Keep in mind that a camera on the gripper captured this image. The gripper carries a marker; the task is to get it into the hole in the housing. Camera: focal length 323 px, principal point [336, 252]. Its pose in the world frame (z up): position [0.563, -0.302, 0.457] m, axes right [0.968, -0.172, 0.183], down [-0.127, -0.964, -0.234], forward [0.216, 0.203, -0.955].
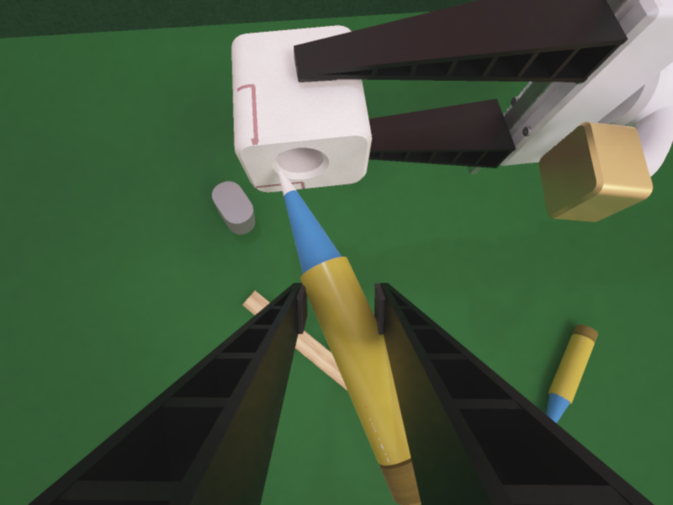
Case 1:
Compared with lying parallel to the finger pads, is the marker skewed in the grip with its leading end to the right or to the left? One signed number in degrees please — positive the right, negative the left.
-24.3

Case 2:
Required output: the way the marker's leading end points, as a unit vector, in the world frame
[-0.23, 0.97, -0.11]

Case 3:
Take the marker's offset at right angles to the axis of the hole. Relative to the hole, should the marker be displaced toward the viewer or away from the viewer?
Away from the viewer

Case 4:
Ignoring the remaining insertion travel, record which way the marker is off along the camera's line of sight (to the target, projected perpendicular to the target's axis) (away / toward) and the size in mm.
Toward, 1.4 mm

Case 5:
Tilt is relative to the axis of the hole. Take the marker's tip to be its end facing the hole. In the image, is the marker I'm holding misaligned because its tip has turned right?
No

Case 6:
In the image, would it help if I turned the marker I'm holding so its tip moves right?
Yes
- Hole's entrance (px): [301, 164]
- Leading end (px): [280, 171]
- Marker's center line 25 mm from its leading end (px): [305, 227]
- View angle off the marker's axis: 58.6°
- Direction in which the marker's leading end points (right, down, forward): [-0.41, -0.88, 0.25]
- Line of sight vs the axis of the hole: 57.6°
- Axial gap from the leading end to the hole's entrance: 3.4 mm
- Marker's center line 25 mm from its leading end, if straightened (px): [285, 232]
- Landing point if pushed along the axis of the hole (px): [279, 163]
